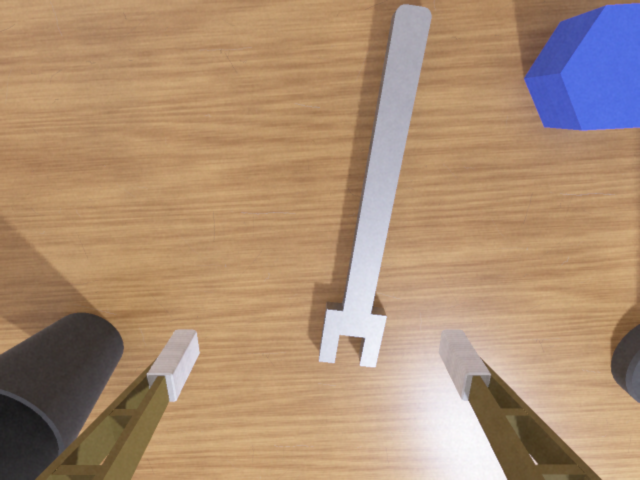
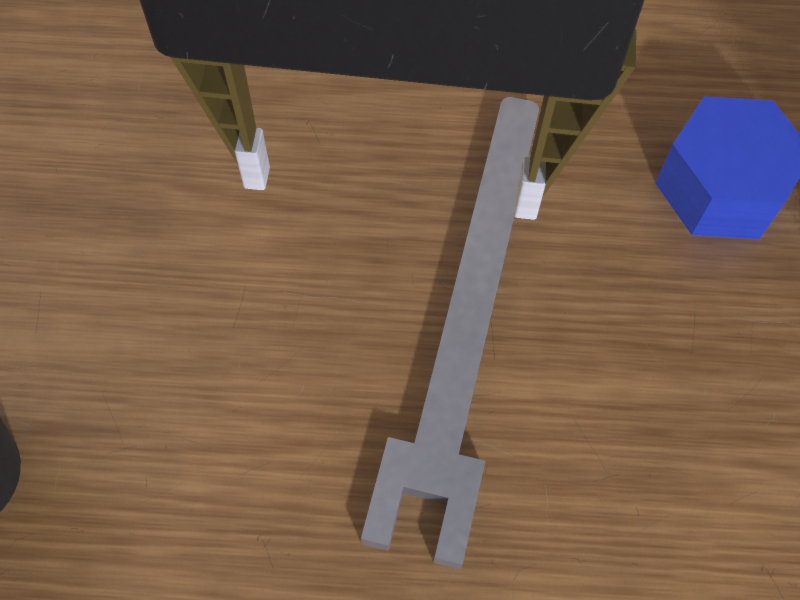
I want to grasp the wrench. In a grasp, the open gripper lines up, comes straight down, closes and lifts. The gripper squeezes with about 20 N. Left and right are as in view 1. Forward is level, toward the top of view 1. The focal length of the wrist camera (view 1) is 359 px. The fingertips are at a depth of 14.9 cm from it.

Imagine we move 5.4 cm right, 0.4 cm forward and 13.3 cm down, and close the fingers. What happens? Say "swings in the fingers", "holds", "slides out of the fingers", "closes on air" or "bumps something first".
holds
